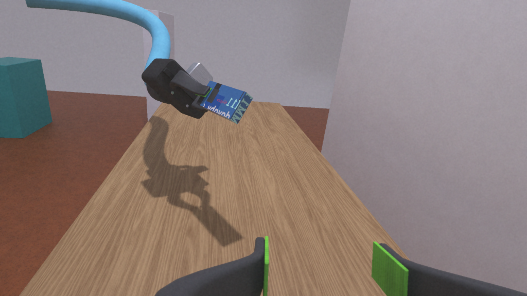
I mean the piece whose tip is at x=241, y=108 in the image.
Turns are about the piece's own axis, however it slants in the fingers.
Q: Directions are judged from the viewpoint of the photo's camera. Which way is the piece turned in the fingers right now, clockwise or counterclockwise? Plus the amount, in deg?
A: 8.9° counterclockwise
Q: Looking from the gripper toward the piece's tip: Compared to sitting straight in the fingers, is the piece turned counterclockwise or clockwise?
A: Clockwise
